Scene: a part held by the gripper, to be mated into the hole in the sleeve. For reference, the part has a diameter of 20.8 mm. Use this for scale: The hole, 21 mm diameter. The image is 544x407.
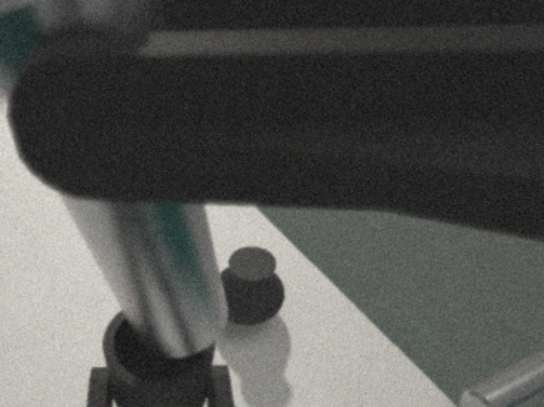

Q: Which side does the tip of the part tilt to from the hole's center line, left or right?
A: right
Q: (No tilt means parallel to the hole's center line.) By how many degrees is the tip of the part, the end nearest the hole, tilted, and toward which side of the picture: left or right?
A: 15° to the right
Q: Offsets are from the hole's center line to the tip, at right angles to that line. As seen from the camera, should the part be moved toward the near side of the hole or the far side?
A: near
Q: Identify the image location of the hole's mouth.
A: [158, 341]
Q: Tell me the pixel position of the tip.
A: [182, 322]
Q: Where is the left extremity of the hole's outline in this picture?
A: [113, 340]
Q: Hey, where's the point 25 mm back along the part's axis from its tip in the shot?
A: [150, 238]
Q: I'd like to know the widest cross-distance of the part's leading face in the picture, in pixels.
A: 75
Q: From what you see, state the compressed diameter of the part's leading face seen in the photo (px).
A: 58
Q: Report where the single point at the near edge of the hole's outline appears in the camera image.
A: [157, 380]
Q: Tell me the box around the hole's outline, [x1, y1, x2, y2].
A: [113, 306, 204, 380]
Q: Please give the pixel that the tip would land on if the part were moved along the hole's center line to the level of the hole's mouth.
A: [181, 333]
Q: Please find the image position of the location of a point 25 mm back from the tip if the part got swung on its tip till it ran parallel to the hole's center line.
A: [187, 234]
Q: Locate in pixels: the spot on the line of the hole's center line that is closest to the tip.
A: [158, 330]
